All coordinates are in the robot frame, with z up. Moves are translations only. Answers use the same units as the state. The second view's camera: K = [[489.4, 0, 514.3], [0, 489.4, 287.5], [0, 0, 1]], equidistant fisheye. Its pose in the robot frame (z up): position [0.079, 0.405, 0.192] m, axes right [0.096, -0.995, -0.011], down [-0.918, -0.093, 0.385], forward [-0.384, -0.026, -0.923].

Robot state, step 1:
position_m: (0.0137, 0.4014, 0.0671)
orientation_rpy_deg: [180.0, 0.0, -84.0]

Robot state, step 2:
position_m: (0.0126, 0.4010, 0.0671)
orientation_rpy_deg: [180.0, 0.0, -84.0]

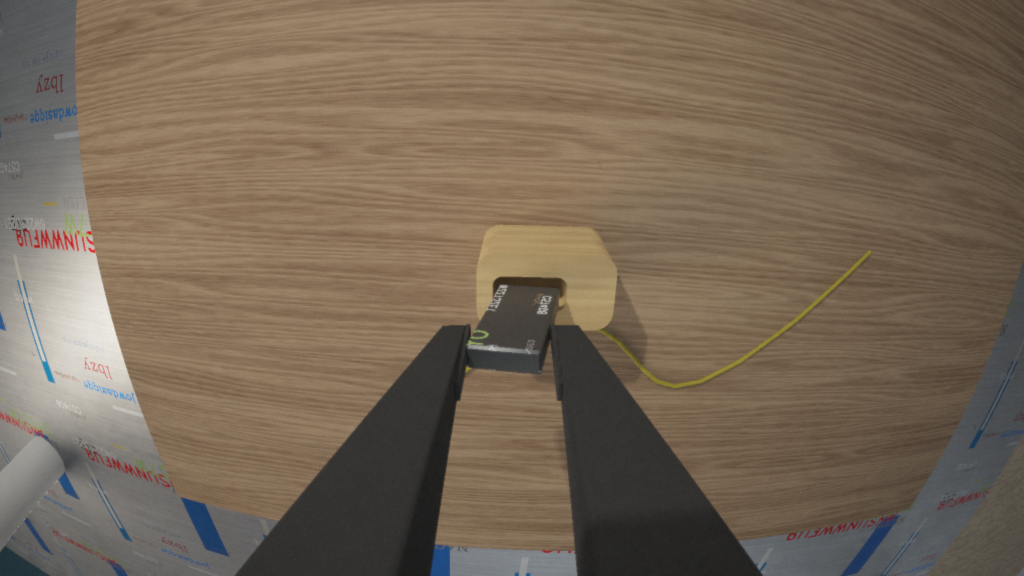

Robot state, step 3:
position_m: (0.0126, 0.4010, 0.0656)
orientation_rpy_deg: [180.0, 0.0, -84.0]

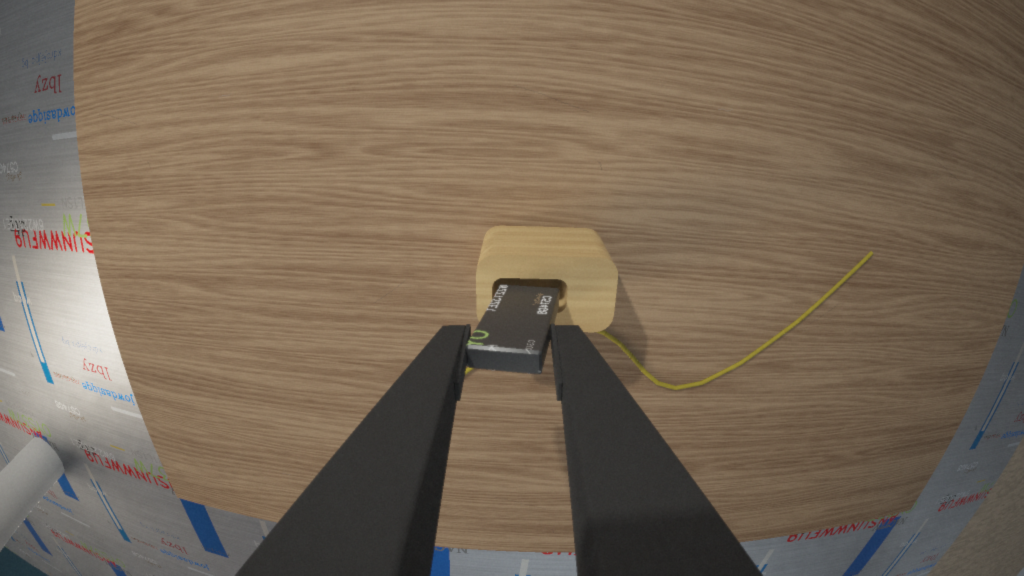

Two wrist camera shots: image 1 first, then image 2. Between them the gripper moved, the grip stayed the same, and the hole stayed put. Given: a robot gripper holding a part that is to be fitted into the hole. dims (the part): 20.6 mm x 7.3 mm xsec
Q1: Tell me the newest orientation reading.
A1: [180.0, 0.0, -84.0]
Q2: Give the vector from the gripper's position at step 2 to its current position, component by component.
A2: (0.0000, 0.0000, -0.0015)
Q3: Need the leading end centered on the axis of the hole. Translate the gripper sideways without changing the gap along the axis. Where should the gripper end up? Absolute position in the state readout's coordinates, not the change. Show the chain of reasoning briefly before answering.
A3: Now at (0.0126, 0.4010, 0.0656)
Move by (-0.0009, -0.0002, 0.0000)
x: 0.0126 - 0.0009 = 0.0117
y: 0.4010 - 0.0002 = 0.4008
z: 0.0656 + 0.0000 = 0.0656
Final answer: (0.0117, 0.4008, 0.0656)
